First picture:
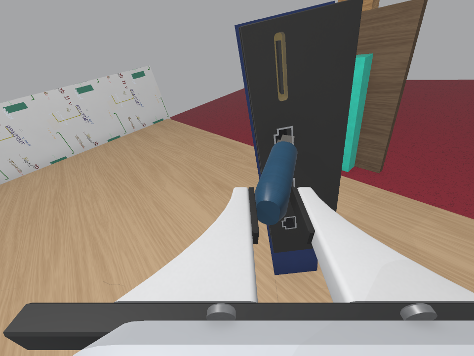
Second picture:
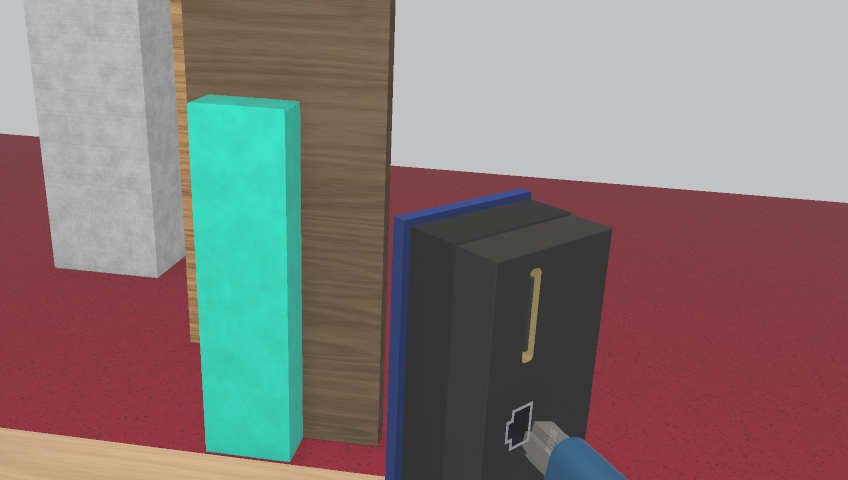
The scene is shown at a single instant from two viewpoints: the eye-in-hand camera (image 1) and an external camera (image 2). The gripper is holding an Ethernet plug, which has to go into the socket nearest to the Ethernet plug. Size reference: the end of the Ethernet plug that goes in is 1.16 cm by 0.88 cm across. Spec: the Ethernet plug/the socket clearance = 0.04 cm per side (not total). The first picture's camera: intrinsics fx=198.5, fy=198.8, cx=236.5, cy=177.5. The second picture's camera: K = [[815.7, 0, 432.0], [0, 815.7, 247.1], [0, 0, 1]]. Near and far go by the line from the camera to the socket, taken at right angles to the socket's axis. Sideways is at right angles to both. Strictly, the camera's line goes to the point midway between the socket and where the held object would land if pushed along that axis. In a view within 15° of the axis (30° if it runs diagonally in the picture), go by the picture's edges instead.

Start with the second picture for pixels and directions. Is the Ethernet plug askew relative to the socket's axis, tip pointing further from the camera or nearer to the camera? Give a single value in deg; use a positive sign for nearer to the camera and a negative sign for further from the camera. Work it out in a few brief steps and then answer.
If it were straight, the Ethernet plug would be seen about 59° from end-on
It's seen about 44° from end-on
Its tail end leans 59 - 44 = 15° nearer to the camera, so its tip points further from the camera
=> -15
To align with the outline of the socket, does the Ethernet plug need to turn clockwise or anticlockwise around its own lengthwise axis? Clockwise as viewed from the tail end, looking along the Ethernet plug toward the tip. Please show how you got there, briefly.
Across its tip, its midline runs from (534, 455) to (543, 421)
Matched to the socket, that would run from (537, 455) to (539, 421)
So it's rolled about 11° clockwise
=> anticlockwise
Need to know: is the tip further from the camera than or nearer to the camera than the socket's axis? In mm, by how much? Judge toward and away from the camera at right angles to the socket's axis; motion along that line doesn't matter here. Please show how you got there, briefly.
The second picture: tip at (538, 438), socket at (520, 426)
The first picture: tip at (287, 144), socket at (285, 138)
Let g be the gap along the axis, d the offset away from the second picture's camera, and s the offset downward in the second picture
s ≈ 0.5 mm
In the second picture it looks 6.4 mm out along the axis: 0.84 g + 0.54 d = 6.4
In the first picture it looks -0.7 mm across the axis (right is positive): 0.52 d - 0.86 s = -0.7
Solving: g = 8.0 mm, d = -0.5 mm
=> nearer, 0.5 mm
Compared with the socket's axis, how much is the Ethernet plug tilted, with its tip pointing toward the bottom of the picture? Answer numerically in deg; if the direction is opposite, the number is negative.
-10
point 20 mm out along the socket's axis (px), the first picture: (293, 154)
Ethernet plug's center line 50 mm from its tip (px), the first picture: (270, 202)
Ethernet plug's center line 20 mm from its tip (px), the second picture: (574, 473)
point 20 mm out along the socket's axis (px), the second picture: (571, 455)
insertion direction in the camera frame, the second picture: [-0.67, -0.28, 0.69]
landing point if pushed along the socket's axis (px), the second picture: (519, 427)
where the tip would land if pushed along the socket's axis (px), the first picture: (284, 138)
